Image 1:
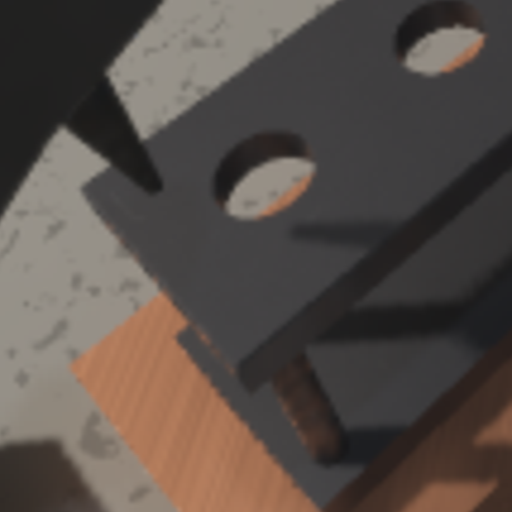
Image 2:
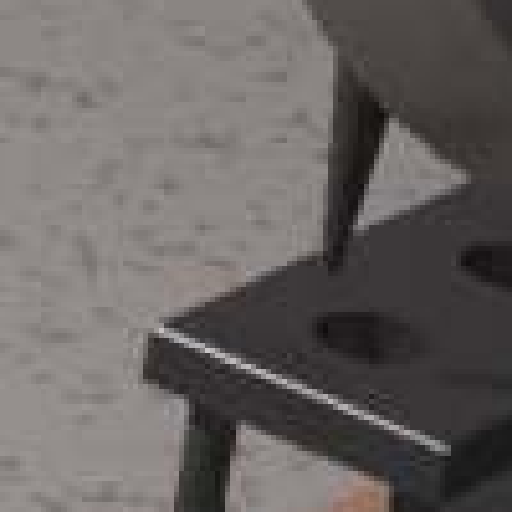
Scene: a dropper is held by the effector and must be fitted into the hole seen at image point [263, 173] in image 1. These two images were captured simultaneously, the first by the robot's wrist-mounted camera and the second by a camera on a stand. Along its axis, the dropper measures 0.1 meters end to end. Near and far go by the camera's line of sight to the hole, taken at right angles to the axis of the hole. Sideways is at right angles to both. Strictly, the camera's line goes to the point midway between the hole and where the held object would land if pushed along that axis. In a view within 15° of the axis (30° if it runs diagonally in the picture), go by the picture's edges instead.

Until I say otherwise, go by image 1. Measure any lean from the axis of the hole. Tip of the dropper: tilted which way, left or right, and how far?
4.6° to the right
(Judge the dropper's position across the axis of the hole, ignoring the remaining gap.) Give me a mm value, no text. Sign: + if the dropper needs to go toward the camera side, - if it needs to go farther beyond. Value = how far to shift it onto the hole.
-2.3
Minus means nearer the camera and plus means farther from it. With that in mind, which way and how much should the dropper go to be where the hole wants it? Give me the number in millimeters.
+2.3 mm
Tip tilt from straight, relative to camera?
5.9° away from the camera.
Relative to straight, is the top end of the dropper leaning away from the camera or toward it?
It leans 5.9 degrees toward the camera.
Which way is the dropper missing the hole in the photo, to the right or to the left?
It's missing it to the left.
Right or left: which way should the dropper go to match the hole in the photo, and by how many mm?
Right, 10.7 mm
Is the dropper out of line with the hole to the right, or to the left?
left
